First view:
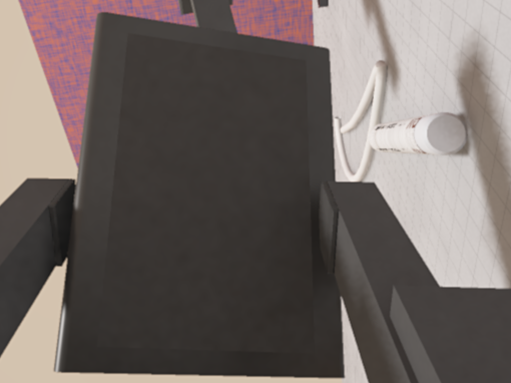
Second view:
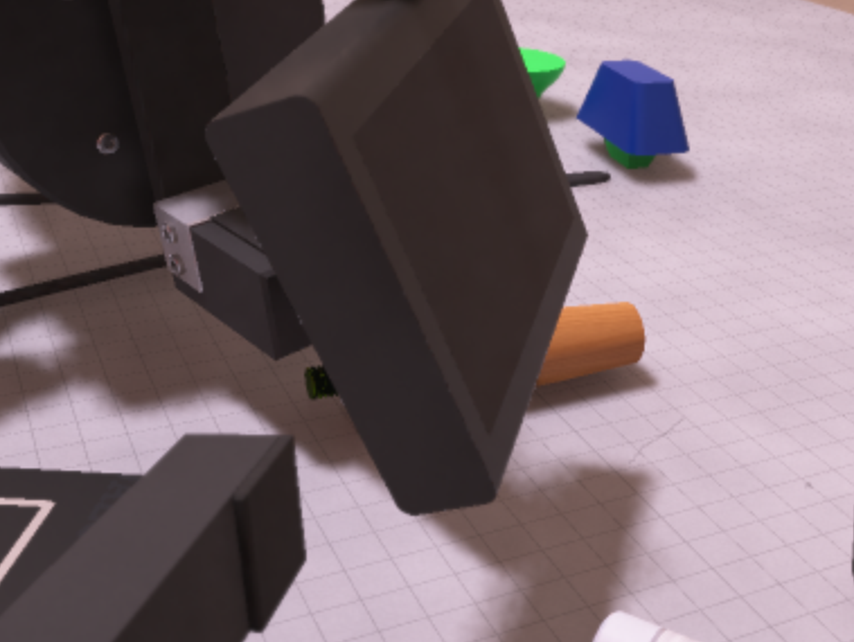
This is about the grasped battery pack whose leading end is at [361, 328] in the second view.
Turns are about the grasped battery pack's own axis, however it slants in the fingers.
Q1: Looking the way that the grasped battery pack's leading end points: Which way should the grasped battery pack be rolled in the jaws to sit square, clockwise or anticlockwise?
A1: Anticlockwise
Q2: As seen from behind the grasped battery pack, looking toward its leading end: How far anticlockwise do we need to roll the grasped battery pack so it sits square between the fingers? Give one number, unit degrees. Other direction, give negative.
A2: 18
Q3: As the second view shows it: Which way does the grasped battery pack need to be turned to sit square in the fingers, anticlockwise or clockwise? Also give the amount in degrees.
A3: 18 deg clockwise
